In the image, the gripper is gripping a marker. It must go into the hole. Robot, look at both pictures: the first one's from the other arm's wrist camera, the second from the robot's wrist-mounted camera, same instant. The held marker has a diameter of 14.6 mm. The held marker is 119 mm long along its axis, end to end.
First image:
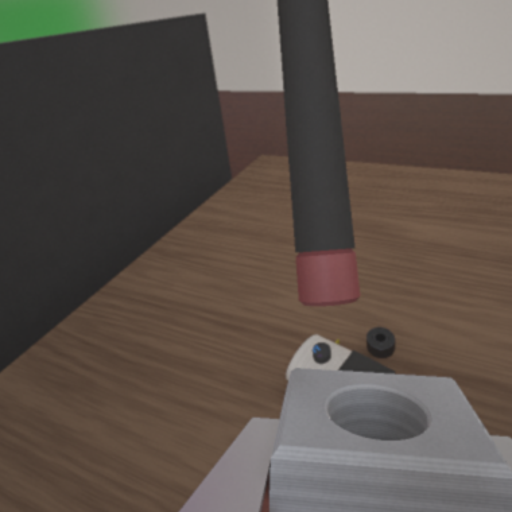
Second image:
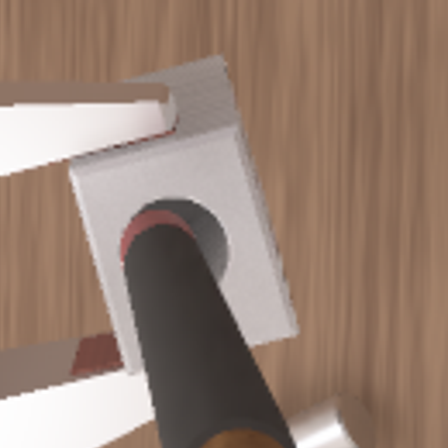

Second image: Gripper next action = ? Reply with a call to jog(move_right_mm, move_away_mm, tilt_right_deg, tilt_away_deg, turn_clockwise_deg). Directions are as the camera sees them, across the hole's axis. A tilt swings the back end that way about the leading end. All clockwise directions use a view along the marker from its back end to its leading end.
jog(3.7, 10.5, -6, 9, 0)
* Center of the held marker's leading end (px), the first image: (329, 302)
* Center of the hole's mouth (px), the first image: (376, 408)
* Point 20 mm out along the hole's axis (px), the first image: (377, 318)
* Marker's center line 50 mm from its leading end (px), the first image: (311, 103)
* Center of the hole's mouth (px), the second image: (175, 252)
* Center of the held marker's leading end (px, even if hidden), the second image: (157, 248)
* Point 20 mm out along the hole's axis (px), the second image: (177, 297)
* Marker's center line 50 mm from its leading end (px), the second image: (191, 345)
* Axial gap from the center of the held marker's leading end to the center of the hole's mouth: 23.2 mm
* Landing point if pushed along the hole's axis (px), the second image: (158, 201)
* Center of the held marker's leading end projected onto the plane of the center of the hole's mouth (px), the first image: (328, 406)
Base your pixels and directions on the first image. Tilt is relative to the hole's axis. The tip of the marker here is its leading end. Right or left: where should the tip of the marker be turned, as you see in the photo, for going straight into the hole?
left
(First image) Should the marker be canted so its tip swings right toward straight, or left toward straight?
Left
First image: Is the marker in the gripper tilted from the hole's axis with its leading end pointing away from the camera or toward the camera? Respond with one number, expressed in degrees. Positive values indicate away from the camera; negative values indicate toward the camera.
-8
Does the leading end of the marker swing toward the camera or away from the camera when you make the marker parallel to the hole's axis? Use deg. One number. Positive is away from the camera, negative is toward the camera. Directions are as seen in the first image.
8
